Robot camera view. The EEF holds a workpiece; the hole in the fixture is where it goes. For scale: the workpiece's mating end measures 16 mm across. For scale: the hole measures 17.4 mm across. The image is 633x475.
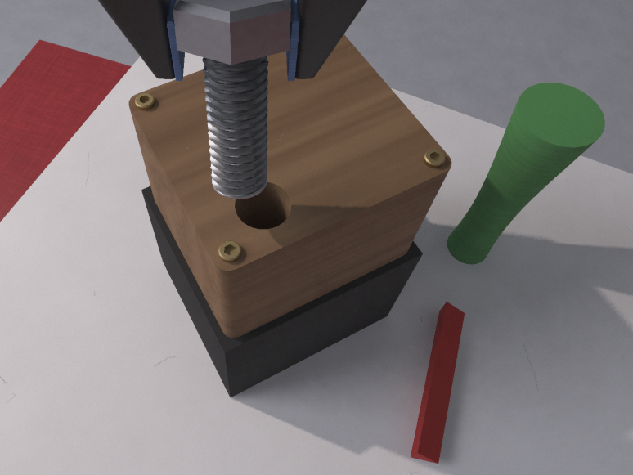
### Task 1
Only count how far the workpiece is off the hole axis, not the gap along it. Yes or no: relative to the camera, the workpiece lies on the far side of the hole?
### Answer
No
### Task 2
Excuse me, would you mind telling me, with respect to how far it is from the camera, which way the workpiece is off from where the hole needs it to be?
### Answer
Too near the camera
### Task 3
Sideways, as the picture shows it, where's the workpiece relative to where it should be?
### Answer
Too far left
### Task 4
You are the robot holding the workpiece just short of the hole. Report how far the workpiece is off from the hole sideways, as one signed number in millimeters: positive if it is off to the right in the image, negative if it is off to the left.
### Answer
-6.9 mm
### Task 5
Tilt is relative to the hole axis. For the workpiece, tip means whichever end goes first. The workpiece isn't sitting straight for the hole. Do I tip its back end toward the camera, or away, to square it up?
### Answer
Toward
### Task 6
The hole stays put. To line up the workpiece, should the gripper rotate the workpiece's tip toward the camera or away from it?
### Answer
Rotate the tip 18° away from the camera.
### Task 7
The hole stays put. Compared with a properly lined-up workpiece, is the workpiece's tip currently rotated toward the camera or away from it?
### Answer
The tip is rotated 18° toward the camera.
